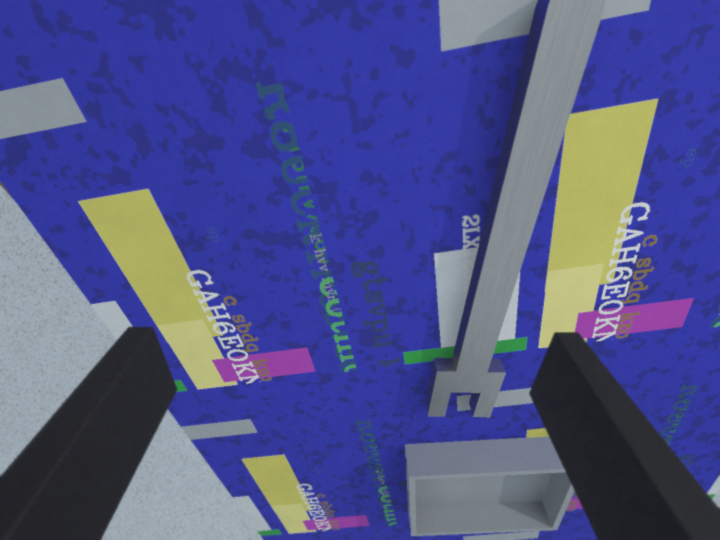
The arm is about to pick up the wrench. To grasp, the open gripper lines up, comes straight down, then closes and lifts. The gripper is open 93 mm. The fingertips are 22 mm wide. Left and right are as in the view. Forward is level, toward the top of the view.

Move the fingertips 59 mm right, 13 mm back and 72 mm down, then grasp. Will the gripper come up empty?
No.

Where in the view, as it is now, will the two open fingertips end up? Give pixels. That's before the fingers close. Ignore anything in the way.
(386, 256) and (599, 259)
